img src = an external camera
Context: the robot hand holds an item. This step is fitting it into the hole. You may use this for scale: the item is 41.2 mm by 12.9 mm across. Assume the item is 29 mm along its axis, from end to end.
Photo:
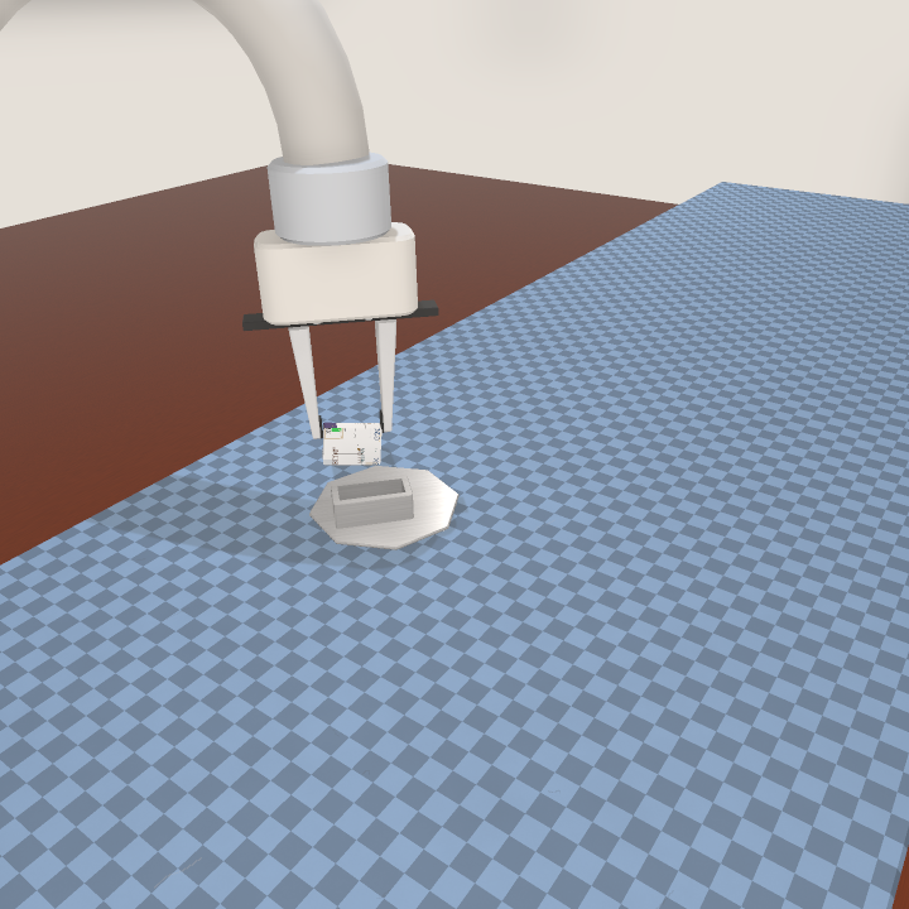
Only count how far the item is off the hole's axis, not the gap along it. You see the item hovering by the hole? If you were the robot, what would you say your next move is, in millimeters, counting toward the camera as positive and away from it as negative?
+22.2 mm

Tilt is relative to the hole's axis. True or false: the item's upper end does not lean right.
false

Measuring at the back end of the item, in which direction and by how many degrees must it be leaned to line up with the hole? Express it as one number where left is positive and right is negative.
+6°

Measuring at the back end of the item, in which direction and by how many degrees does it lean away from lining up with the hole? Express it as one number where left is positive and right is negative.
-6°

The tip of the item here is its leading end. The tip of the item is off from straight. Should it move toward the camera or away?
away

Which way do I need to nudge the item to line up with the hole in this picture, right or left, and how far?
Right, 12.7 mm

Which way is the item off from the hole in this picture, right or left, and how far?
Left, 12.7 mm
